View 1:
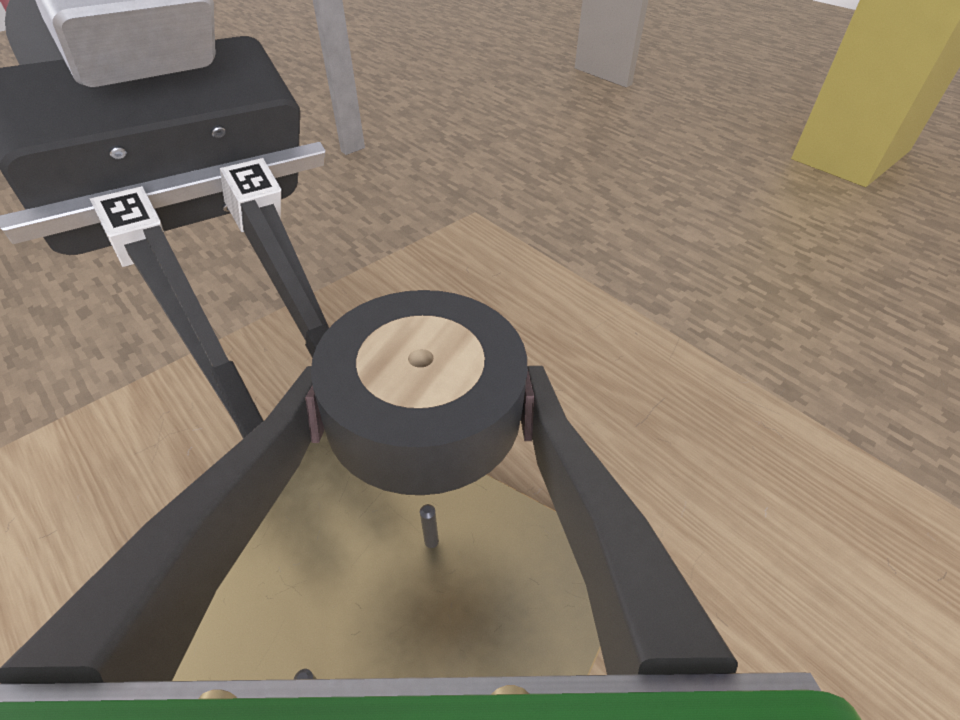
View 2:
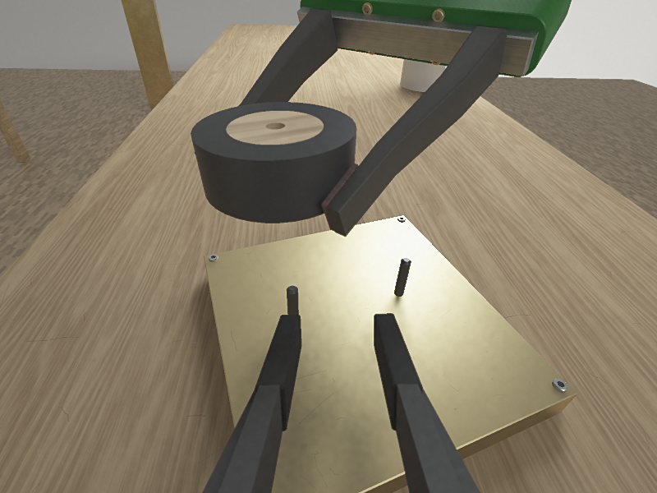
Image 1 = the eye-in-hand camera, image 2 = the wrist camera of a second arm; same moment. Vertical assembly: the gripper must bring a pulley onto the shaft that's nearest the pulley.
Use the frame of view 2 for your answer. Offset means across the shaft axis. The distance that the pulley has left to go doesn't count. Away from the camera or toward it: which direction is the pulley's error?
Away from the camera.
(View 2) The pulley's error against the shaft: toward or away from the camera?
Away
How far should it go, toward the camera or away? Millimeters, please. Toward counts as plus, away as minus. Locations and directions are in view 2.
+0.9 mm
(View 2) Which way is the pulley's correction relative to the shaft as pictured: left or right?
Right
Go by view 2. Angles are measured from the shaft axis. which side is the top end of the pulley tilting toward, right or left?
left
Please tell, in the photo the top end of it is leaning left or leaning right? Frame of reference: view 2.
left
